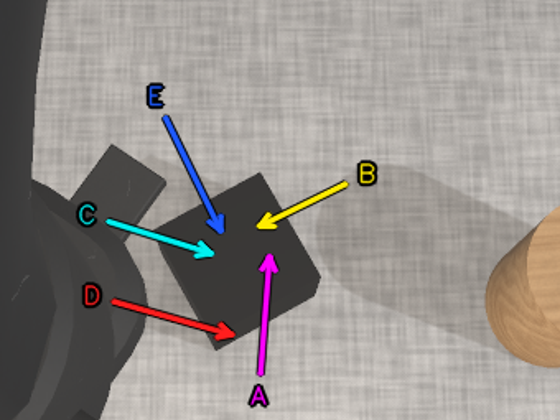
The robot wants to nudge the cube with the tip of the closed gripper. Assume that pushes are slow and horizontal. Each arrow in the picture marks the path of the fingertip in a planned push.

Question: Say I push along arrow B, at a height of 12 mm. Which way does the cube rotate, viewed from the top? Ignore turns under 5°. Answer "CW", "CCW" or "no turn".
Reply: CCW
